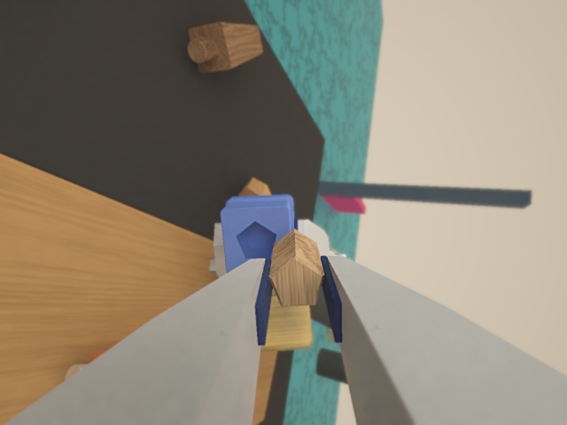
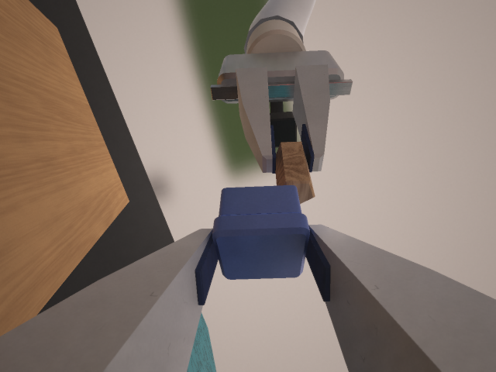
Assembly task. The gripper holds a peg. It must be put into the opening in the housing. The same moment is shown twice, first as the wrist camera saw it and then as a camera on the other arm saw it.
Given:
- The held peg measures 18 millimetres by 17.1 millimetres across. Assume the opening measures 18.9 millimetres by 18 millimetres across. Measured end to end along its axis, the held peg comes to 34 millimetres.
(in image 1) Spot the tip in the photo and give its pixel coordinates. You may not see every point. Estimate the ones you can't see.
[295, 249]

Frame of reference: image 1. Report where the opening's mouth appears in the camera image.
[256, 241]

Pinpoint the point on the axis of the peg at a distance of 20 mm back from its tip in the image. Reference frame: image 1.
[296, 267]

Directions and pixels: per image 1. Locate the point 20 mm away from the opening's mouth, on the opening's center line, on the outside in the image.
[249, 258]

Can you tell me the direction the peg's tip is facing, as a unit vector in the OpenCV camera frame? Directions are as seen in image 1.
[0.01, -0.20, 0.98]

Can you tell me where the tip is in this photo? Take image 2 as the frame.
[297, 194]

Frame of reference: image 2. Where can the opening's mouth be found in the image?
[259, 211]

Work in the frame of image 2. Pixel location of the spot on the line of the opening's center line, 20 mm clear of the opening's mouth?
[258, 180]

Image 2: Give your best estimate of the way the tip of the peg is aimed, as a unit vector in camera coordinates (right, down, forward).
[-0.01, 0.67, -0.74]

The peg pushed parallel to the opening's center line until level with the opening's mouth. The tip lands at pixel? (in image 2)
[299, 208]

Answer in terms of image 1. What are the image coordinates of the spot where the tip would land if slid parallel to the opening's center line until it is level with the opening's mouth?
[295, 242]

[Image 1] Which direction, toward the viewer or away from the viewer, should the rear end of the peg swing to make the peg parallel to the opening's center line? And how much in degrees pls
1.6 deg away

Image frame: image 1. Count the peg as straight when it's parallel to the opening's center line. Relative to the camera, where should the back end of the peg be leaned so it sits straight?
Away from the camera

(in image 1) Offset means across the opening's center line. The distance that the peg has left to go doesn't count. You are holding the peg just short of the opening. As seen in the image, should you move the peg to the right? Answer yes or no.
No

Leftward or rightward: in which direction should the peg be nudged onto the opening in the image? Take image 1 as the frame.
Leftward
